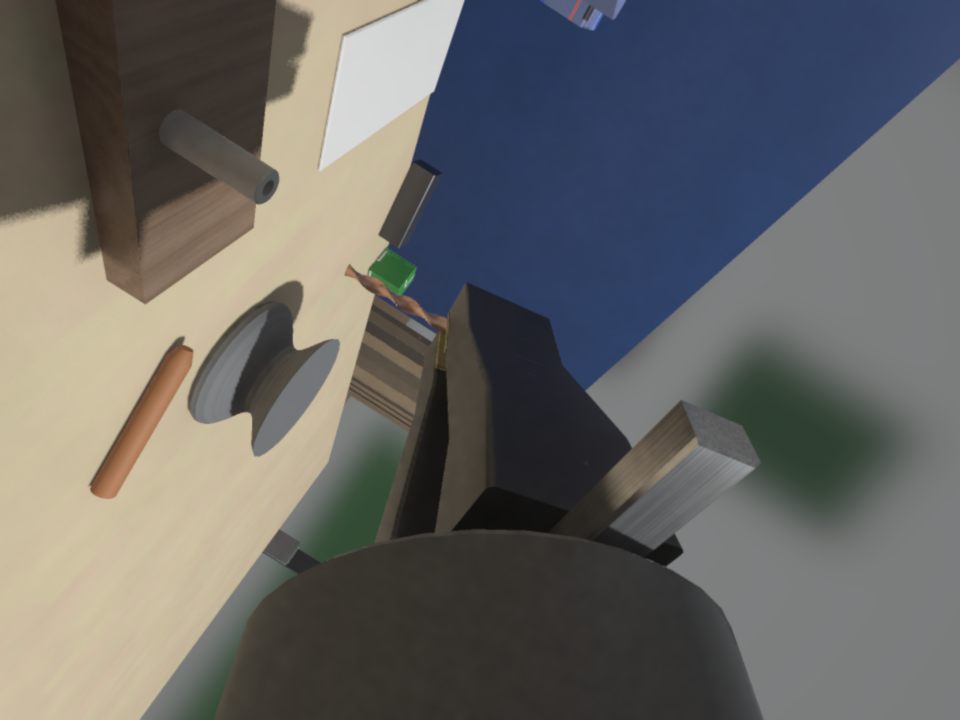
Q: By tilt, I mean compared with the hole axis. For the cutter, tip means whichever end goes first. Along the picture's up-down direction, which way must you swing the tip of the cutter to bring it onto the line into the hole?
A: Upward
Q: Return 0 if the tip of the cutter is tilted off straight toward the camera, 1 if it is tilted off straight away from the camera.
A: 0
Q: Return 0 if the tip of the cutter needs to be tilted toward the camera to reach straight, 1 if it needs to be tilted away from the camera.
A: 1
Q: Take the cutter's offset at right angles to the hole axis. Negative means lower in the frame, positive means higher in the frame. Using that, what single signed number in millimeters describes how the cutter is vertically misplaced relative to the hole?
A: -6.2 mm
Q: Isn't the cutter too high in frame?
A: No
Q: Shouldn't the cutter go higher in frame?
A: Yes
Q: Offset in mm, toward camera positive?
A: -3.6 mm
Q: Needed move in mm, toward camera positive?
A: 3.6 mm
